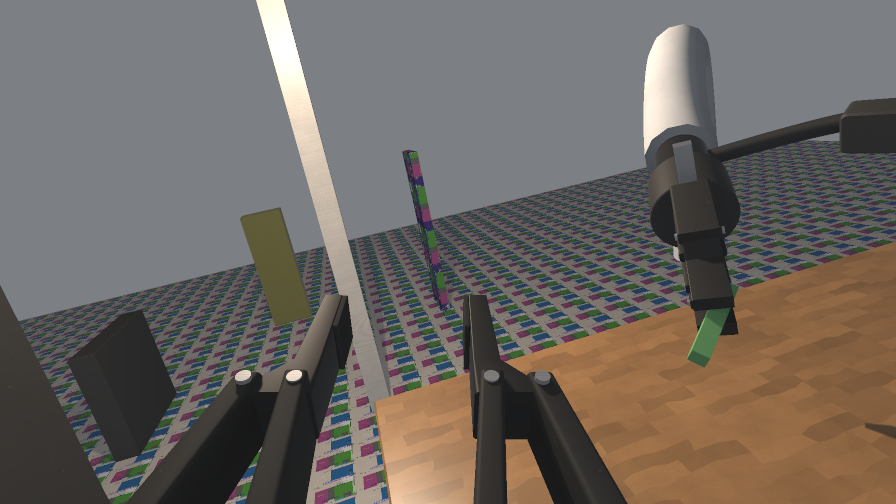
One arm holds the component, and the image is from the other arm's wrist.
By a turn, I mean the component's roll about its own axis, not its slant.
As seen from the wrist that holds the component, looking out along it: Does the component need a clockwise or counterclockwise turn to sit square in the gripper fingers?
clockwise
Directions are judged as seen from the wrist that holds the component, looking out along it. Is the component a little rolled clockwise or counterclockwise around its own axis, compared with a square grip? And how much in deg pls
counterclockwise, 24.9 degrees
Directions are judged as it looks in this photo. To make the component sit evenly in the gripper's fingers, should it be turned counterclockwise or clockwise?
counterclockwise
